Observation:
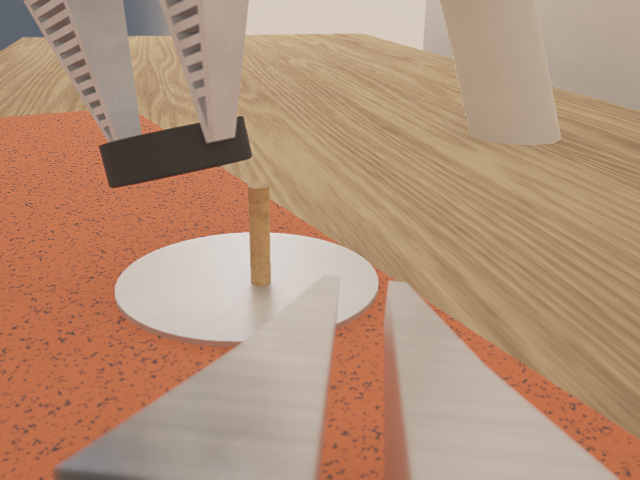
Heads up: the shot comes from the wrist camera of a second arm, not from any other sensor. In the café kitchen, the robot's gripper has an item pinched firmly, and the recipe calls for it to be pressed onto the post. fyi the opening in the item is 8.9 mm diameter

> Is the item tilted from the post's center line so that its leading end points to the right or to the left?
Right
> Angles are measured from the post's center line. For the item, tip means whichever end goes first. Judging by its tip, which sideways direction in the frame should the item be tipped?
Left
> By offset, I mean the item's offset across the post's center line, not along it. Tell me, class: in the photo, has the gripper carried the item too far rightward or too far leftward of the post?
It has carried it too far leftward.
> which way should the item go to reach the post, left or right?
right
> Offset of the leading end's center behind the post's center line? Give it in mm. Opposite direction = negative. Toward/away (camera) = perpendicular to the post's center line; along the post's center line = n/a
-6.4
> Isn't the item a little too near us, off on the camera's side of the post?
Yes
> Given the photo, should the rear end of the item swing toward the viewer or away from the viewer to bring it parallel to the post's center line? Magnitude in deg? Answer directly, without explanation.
14 degrees toward
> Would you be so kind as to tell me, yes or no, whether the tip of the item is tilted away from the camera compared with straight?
No
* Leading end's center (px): (182, 173)
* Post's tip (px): (258, 185)
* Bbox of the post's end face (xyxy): [247, 182, 269, 188]
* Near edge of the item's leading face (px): (174, 176)
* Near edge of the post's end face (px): (259, 188)
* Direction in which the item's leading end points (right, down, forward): [0.21, 0.97, 0.15]
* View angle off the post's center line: 73 degrees
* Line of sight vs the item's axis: 89 degrees
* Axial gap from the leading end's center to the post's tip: 7.1 mm
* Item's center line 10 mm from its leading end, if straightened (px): (180, 143)
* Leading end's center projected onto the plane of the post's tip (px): (183, 193)
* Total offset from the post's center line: 26.5 mm
